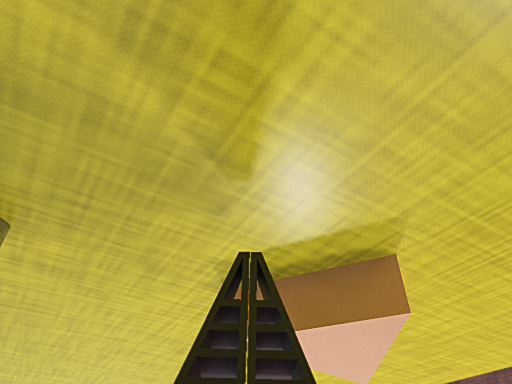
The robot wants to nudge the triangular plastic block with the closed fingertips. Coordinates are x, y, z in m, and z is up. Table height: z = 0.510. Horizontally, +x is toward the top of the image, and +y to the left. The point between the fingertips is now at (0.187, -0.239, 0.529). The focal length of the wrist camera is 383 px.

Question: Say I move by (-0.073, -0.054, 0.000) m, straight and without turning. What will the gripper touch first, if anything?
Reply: The triangular plastic block

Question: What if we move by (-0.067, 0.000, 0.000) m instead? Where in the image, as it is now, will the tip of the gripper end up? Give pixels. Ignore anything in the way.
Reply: (251, 337)

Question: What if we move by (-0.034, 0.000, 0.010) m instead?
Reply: (250, 333)

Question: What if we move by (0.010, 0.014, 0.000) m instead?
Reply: (200, 243)

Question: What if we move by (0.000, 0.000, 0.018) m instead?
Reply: (248, 317)

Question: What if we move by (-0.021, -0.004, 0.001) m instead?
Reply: (261, 294)
